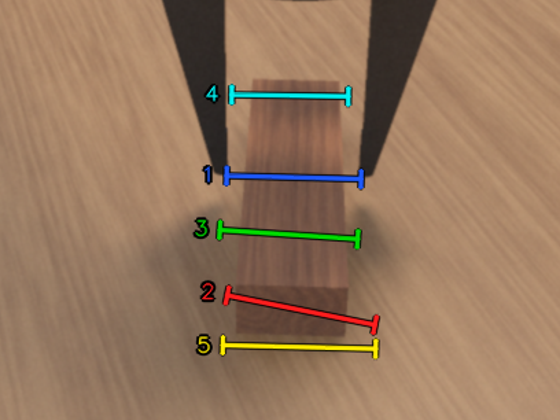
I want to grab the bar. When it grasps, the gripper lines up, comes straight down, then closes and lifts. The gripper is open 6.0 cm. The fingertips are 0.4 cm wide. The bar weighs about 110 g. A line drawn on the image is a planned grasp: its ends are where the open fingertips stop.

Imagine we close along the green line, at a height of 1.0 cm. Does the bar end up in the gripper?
Yes.
